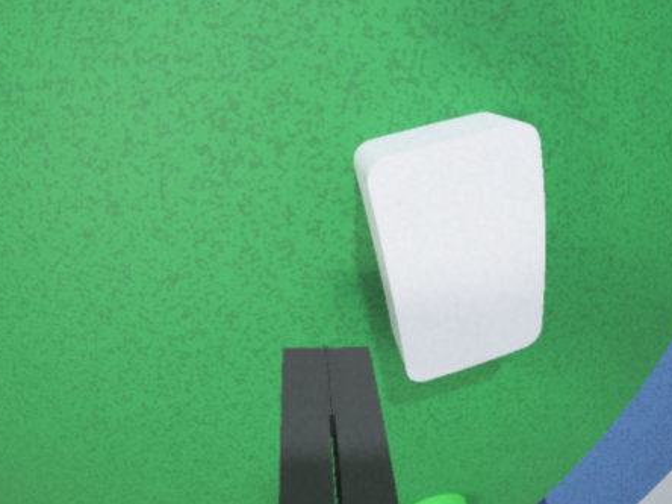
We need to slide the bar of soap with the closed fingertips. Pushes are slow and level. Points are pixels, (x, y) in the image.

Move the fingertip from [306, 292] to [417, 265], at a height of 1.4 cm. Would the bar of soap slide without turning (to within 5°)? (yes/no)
yes
